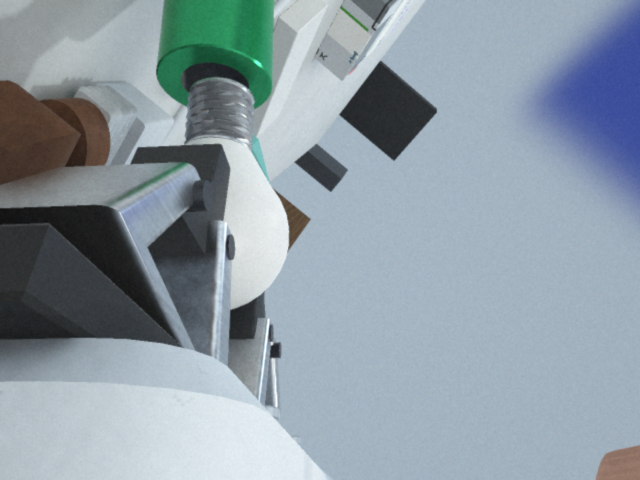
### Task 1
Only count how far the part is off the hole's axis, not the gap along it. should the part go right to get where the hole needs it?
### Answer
no
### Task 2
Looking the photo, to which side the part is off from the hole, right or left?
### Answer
Right
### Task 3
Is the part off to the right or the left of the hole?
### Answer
It's off to the right.
